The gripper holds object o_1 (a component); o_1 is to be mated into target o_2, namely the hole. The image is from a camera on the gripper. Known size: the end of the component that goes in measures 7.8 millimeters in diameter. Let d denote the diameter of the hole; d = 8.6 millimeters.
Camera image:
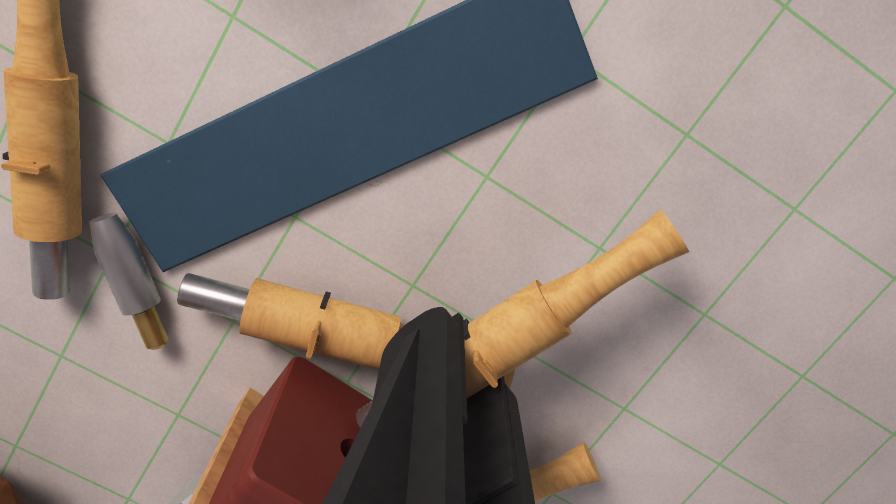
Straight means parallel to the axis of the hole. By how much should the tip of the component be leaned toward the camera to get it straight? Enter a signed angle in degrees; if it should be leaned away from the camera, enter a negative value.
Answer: -5°

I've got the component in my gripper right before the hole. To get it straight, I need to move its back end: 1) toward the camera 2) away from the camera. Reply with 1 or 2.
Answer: 1

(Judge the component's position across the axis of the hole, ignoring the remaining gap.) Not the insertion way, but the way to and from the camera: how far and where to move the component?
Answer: 8.7 mm closer to the camera

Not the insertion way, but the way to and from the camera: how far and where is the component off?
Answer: 8.7 mm too far from the camera

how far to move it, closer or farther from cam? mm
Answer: closer, 8.7 mm

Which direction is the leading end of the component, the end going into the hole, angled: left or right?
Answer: left
